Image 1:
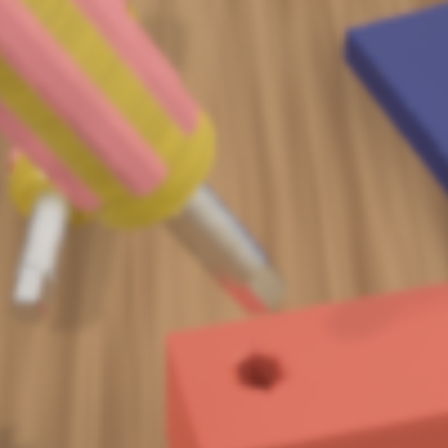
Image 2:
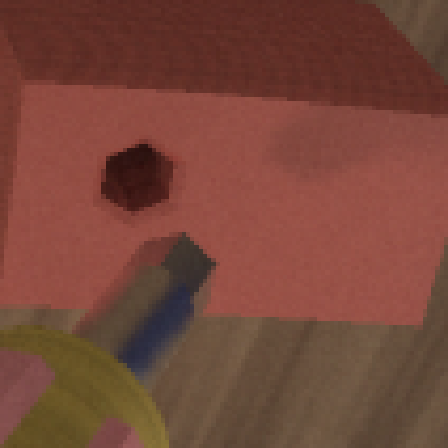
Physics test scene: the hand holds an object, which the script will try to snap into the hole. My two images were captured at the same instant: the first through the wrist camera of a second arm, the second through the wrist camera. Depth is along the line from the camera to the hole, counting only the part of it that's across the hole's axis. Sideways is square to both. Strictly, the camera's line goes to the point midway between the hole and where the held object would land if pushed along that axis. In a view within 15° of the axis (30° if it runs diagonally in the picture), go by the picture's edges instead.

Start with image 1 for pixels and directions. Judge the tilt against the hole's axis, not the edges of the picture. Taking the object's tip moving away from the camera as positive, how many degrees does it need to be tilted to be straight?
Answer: -9.8°
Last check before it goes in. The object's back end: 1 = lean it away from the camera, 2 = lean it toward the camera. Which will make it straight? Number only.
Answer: 1
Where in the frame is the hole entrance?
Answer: (259, 367)
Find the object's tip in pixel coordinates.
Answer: (265, 294)
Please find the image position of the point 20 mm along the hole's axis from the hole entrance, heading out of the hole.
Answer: (265, 296)
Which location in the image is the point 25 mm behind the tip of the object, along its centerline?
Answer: (195, 216)
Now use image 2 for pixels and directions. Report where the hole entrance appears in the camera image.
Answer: (139, 183)
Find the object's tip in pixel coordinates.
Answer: (178, 269)
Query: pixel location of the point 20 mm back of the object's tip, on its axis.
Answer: (119, 349)
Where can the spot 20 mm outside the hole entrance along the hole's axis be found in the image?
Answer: (177, 267)
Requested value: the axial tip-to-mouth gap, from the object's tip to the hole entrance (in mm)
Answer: 20.5
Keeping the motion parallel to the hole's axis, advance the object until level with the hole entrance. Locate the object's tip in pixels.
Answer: (139, 182)
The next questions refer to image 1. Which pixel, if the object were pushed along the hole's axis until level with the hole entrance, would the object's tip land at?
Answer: (259, 367)
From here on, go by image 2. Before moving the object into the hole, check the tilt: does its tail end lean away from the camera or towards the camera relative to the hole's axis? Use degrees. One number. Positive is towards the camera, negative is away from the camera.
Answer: +18.1
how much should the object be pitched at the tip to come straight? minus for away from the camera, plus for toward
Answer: +18.1°
